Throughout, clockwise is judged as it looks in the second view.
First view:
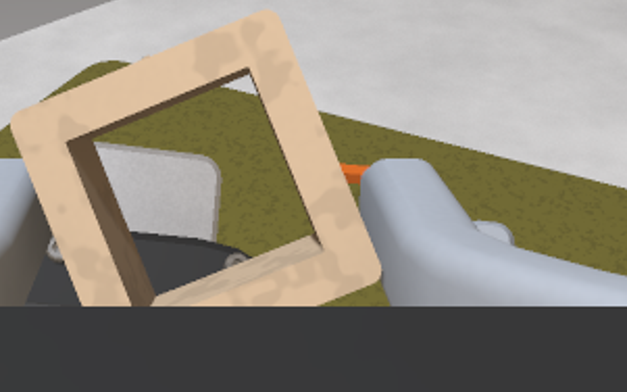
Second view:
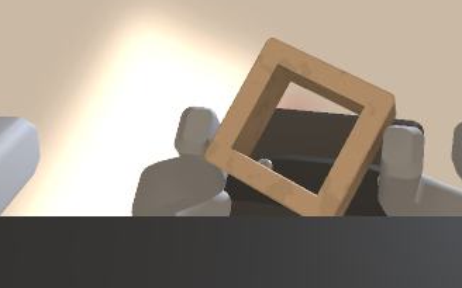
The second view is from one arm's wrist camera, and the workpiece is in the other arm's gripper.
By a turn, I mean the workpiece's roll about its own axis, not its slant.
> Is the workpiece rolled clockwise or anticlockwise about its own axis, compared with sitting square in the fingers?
clockwise

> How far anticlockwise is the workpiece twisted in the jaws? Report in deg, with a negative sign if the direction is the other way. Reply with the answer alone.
-22.2
